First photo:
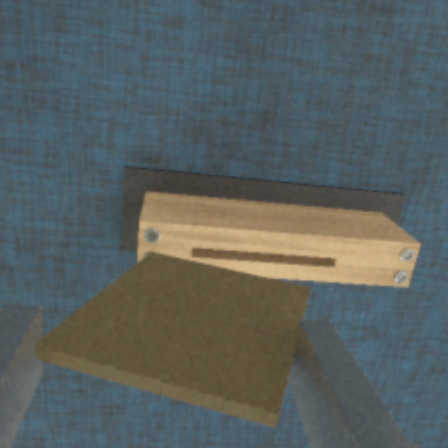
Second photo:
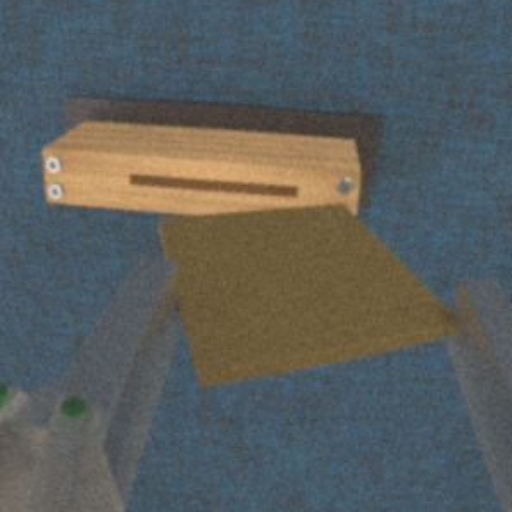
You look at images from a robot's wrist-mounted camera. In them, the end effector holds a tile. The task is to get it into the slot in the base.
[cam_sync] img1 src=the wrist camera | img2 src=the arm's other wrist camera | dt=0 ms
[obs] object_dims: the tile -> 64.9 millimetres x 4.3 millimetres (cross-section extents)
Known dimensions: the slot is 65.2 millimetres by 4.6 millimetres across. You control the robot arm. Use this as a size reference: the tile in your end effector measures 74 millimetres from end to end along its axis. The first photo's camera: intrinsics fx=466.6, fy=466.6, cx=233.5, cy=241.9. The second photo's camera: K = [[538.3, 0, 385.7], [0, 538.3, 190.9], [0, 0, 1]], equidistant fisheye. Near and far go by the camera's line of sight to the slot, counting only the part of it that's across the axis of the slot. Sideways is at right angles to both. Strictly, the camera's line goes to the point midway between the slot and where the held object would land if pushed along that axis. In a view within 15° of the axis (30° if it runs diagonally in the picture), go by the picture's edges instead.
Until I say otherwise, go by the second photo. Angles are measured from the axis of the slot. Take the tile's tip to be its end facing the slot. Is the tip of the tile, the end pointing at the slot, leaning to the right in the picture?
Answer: No
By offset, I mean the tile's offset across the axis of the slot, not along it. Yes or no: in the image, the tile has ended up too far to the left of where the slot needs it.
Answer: No
